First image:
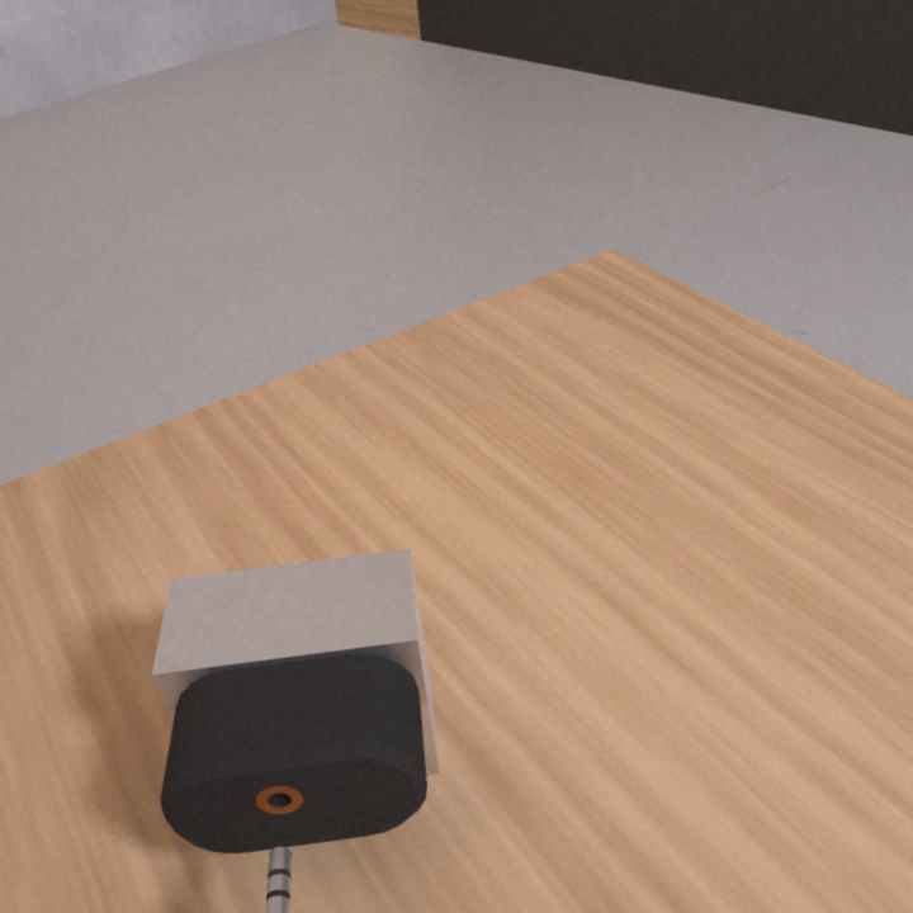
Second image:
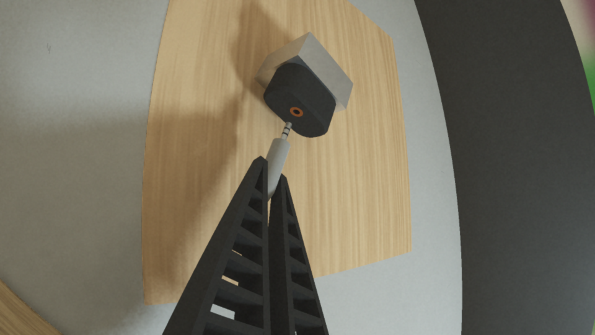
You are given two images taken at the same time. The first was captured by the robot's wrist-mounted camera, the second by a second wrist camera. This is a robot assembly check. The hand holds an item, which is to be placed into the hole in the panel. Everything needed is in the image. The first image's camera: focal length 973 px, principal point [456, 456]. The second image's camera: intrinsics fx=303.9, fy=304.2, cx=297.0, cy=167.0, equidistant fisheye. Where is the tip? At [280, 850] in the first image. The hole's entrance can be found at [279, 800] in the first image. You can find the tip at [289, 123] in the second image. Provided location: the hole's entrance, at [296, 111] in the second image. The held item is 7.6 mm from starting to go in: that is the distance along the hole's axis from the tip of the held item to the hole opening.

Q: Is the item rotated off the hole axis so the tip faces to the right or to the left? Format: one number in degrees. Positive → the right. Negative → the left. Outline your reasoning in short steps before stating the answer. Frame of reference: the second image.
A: Tip at [289, 123]
30 mm back along its center line: [271, 169]
If it were straight, that would be at [269, 169]
The difference has a component of 2.0 px to the right
At about 2.04 px/mm, that's 2.0 / 2.04 = 1.0 mm
Its rear end leans asin(1.0 / 30) = 2° that way, so its tip points to the left
Final answer: -2

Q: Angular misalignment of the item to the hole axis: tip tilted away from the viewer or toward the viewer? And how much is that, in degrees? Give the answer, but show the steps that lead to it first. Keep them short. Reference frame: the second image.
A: If it were straight, the item would be seen about 55° from end-on
It's seen about 54° from end-on
Its rear end leans 55 - 54 = 1° toward the viewer, so its tip points away from the viewer
Final answer: 1° away

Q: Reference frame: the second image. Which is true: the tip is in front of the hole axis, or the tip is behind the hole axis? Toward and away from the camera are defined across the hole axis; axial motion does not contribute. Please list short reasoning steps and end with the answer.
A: The second image: tip at [289, 123], hole at [296, 111]
The first image: tip at [280, 850], hole at [279, 800]
Let g be the gap along the axis, d the offset away from the second image's camera, and s the offset to the right in the second image
s ≈ -1.2 mm
In the second image it looks 7.2 mm out along the axis: 0.79 g + 0.61 d = 7.2
In the first image it looks 0.6 mm across the axis (right is positive): 0.72 d + 0.69 s = 0.6
Solving: g = 7.6 mm, d = 2.0 mm
Final answer: Behind
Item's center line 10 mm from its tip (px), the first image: [277, 910]
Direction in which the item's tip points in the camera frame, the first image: [-0.11, -0.56, 0.82]
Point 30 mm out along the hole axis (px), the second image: [277, 156]
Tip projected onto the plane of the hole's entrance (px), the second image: [293, 113]
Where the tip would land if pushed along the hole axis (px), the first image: [282, 808]
